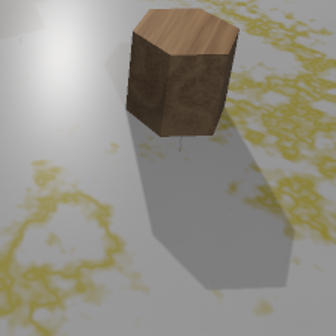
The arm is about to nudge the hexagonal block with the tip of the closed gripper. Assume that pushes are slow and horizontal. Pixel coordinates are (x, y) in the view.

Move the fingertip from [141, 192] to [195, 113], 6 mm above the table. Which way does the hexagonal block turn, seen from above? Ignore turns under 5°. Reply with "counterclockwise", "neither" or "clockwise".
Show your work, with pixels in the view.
In the view, it goes mostly up.
The center of mass is at [180, 70]. Projected to the push's height, it's at [176, 96].
The push's line passes right of the center of mass.
Pushing up, right of the center of mass, turns it counterclockwise.
Answer: counterclockwise
